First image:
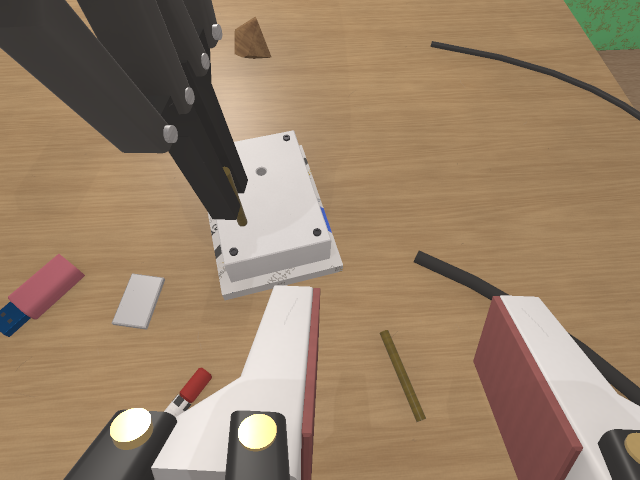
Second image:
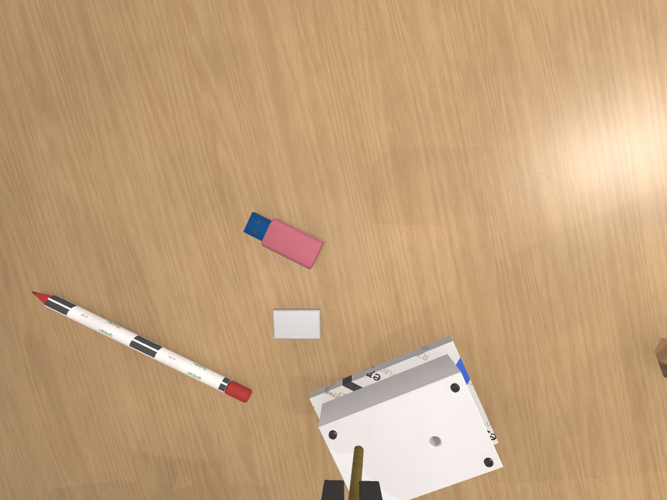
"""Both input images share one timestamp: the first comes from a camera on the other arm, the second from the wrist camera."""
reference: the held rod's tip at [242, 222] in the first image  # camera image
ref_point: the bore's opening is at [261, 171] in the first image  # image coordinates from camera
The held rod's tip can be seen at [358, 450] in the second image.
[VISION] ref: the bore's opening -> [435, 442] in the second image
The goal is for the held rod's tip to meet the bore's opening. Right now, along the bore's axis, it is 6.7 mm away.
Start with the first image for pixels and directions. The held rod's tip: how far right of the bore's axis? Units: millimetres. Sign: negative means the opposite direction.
-14.1
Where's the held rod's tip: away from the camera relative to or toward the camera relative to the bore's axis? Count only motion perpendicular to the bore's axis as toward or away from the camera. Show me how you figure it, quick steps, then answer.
The first image: tip at [242, 222], bore at [261, 171]
The second image: tip at [358, 450], bore at [435, 442]
Let g be the gap along the axis, d the offset away from the first image's camera, and s the offset to the right in the first image
s ≈ -14.1 mm
In the first image it looks -21.8 mm out along the axis: 0.65 g + 0.76 d + 0.04 s = -21.8
In the second image it looks -34.1 mm across the axis (right is positive): 1.0 d + 0.04 s = -34.1
Solving: g = 6.5 mm, d = -33.5 mm
Answer: toward
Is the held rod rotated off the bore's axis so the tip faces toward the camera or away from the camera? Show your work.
If it were straight, the held rod would be seen about 34° from end-on
It's seen about 29° from end-on
Its tail end leans 34 - 29 = 5° toward the camera, so its tip points away from the camera
Answer: away
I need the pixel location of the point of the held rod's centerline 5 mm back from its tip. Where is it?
[240, 217]
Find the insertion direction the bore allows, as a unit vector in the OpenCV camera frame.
[-0.01, 0.50, 0.86]
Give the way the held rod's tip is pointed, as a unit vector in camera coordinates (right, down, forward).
[0.00, 0.42, 0.91]
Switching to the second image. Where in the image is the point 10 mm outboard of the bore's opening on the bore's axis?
[441, 459]
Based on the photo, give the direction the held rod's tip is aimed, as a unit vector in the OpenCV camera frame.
[0.16, -0.09, 0.98]
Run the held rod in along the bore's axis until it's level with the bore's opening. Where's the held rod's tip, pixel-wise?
[358, 439]
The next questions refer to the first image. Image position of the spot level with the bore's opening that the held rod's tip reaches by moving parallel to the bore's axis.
[244, 229]
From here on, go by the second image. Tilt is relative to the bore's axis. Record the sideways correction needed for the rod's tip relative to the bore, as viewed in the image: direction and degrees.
Left, 5°
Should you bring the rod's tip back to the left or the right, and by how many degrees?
The left, 5°
